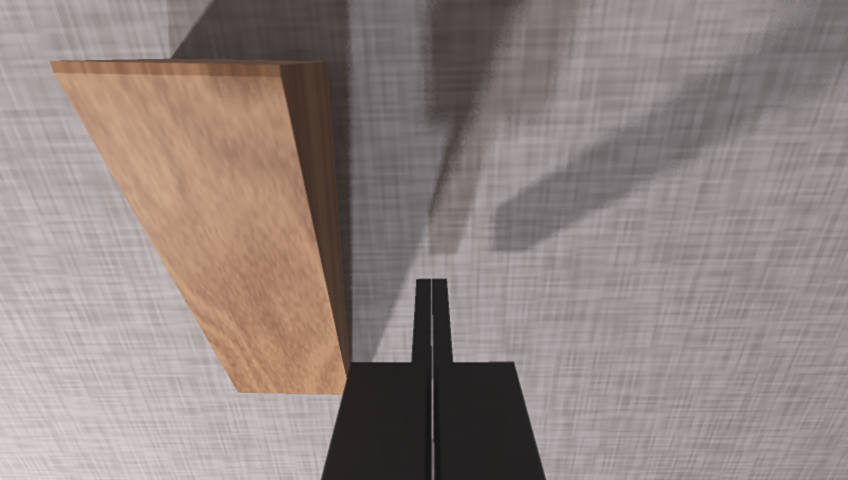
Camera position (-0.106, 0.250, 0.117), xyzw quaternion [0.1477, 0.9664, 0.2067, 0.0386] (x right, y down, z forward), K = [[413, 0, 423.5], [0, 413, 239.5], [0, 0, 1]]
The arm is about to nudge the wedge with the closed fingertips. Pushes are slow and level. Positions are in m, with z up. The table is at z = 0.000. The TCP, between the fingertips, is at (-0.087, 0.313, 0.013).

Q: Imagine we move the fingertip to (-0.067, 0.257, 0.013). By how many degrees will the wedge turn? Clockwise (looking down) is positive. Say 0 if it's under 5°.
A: -12
